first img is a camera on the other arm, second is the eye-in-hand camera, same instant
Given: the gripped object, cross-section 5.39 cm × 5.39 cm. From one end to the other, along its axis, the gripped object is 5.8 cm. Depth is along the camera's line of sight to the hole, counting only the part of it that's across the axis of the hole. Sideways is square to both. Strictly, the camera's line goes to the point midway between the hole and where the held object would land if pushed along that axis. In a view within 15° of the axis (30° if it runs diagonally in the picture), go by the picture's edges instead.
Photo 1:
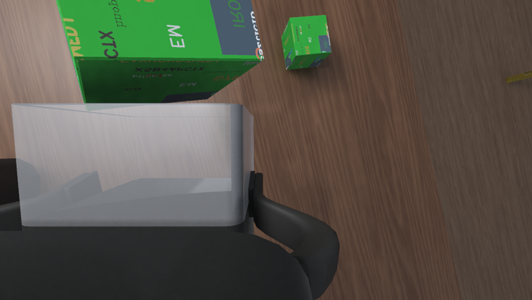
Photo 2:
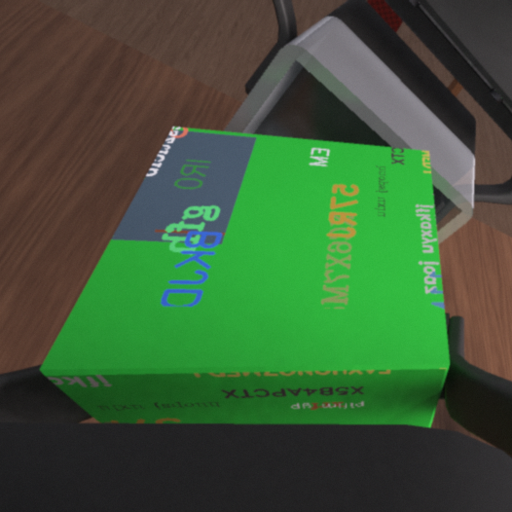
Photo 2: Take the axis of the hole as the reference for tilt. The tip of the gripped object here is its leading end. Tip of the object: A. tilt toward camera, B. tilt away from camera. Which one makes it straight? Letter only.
B
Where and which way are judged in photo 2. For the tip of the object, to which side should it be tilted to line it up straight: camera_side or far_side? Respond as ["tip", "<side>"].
["tip", "far_side"]
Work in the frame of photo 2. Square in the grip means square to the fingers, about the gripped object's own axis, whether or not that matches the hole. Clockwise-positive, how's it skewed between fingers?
+11°
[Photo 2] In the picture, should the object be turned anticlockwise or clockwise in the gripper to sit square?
anticlockwise
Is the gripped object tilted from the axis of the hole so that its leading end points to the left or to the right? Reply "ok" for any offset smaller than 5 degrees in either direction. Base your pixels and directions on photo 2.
left
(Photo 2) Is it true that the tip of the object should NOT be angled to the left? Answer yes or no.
yes
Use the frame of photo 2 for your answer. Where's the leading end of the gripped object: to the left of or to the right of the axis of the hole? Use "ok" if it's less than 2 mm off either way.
ok
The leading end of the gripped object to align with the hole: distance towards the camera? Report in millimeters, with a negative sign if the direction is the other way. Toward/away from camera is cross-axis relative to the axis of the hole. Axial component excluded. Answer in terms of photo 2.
0.1
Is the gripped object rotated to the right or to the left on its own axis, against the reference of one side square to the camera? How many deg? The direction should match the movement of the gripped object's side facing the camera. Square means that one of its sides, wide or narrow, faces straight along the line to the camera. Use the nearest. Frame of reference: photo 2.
10 degrees left
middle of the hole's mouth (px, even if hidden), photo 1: [170, 112]
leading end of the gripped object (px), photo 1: [168, 87]
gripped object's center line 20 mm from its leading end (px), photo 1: [155, 35]
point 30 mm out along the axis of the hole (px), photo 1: [167, 32]
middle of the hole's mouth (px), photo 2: [327, 206]
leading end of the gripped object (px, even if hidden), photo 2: [318, 225]
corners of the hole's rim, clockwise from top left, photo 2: [295, 59], [462, 211], [348, 303], [191, 201]
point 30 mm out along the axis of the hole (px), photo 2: [293, 273]
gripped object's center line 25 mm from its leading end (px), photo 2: [307, 299]
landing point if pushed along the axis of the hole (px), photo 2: [327, 206]
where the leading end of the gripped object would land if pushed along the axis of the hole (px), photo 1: [169, 112]
